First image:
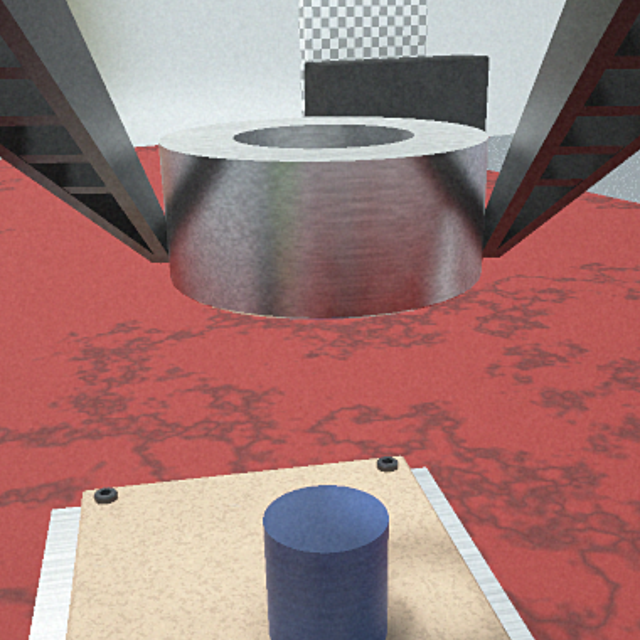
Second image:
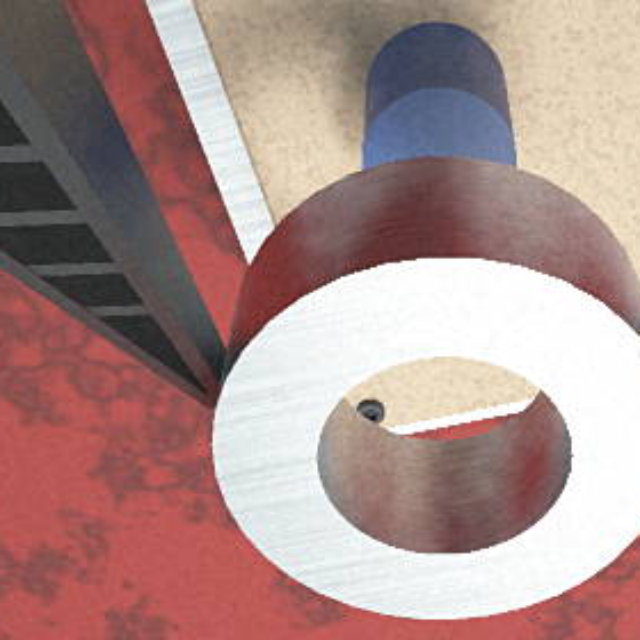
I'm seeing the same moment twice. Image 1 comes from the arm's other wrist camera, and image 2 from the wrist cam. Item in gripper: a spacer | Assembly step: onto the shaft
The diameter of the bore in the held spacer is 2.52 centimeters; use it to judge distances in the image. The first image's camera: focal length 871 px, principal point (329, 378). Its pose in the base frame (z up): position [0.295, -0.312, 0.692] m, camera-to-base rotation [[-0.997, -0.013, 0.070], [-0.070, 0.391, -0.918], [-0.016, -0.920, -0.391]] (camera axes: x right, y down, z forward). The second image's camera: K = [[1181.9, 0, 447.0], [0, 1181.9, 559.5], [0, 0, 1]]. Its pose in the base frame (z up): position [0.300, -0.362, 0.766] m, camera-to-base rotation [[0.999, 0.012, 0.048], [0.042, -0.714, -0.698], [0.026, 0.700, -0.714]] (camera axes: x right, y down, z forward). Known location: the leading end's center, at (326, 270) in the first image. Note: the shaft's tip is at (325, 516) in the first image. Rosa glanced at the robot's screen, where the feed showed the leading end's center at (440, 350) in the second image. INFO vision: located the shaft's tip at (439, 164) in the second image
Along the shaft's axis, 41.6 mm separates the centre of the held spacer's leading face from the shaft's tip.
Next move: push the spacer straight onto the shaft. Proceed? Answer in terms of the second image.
Yes. It's lined up and straight, so slide it straight on.
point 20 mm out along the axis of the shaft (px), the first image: (323, 406)
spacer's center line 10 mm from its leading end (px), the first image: (324, 202)
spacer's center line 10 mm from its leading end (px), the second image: (442, 405)
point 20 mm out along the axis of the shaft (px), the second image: (442, 239)
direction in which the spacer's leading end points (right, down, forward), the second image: [-0.03, -0.70, 0.71]
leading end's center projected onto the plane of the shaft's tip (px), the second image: (434, 174)
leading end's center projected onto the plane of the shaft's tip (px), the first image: (330, 512)
